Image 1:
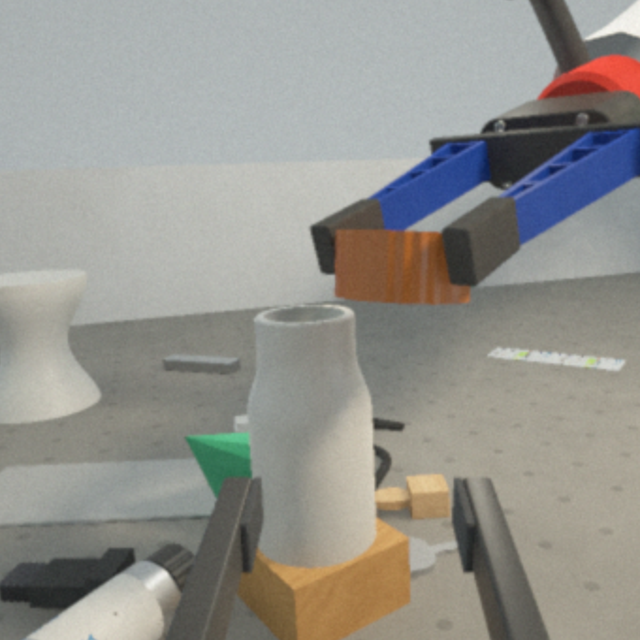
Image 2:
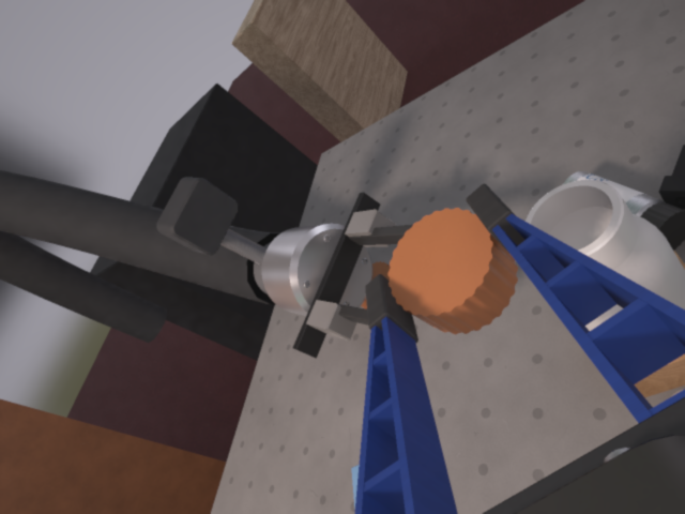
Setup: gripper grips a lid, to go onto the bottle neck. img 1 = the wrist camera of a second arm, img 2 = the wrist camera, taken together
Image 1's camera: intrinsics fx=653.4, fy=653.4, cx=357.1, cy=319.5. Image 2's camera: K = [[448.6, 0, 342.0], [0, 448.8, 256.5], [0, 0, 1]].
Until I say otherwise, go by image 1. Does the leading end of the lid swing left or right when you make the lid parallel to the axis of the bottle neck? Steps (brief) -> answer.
Leading end at [401, 298]
10 mm back along its center line: [403, 265]
If it were straight, that would be at [400, 265]
The difference has a component of 2.5 px right
At about 3.34 px/mm, that's 2.5 / 3.34 = 0.7 mm
Its rear end leans asin(0.7 / 10) = 4° that way, so its leading end points left
=> Right
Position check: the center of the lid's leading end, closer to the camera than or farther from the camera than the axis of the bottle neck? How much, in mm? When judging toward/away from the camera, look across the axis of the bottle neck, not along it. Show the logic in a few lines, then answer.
Image 1: leading end at [401, 298], bottle neck at [304, 313]
Image 2: leading end at [463, 281], bottle neck at [568, 219]
Let g be the gap along the axis, d the offset away from image 1's camera, and s the offset to the right in image 1
s ≈ 31.4 mm
In image 1 it looks 3.1 mm out along the axis: 0.98 g + 0.2 d - 0.01 s = 3.1
In image 2 it looks -41.1 mm across the axis (right is positive): 0.74 d - 0.67 s = -41.1
Solving: g = 9.0 mm, d = -27.1 mm
=> 27.1 mm closer
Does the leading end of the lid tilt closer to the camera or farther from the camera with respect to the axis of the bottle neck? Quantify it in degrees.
6° closer
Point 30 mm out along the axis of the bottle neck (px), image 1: [299, 226]
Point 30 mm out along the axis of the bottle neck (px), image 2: [529, 169]
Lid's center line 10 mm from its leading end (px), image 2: [450, 271]
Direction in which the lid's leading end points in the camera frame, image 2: [0.65, 0.41, 0.64]
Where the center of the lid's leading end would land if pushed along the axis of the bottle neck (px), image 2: [476, 291]
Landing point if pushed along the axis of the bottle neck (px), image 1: [402, 327]
